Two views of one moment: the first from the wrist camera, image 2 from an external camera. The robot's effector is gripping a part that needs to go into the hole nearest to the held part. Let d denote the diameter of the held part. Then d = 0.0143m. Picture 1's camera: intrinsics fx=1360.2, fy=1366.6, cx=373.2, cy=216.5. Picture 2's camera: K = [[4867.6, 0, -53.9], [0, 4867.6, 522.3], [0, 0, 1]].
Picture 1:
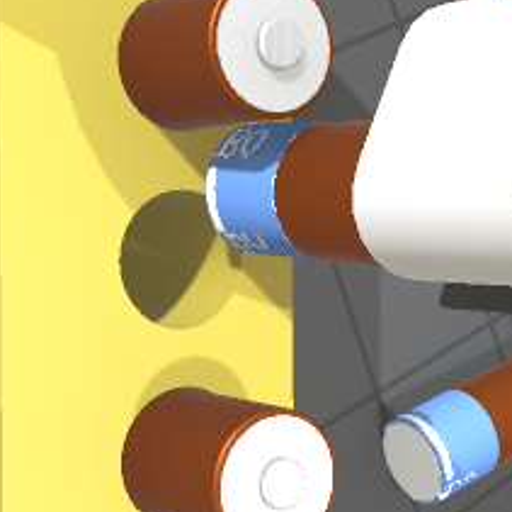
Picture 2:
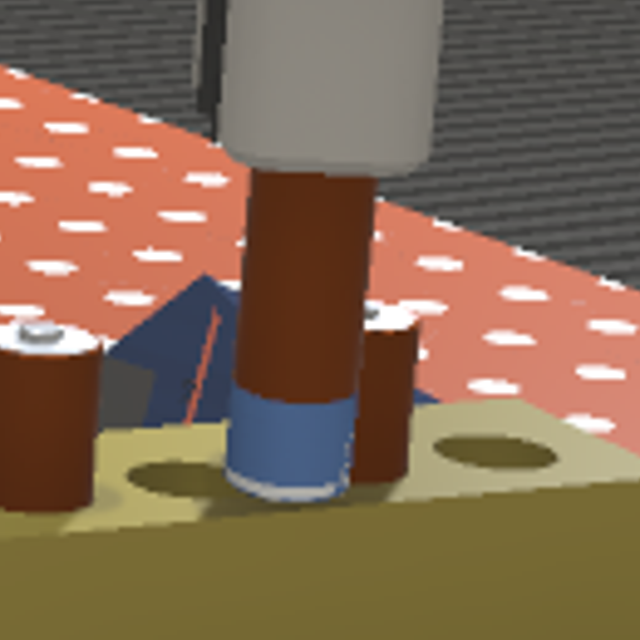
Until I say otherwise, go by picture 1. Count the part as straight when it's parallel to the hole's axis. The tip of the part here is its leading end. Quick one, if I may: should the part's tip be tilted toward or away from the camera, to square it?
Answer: Away
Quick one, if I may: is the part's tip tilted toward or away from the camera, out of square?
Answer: Toward
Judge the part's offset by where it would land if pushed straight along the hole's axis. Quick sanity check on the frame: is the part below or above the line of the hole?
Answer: Above
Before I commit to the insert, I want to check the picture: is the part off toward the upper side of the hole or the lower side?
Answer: It's off toward the upper side in the picture.
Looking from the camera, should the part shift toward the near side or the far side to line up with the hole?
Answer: Near side
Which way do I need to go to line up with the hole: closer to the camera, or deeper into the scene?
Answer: Closer to the camera.
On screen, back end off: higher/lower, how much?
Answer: Lower, 2°
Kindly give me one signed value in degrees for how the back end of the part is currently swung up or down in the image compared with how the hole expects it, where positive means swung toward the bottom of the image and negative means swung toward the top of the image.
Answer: +2°
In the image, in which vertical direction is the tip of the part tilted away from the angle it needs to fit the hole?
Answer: Up
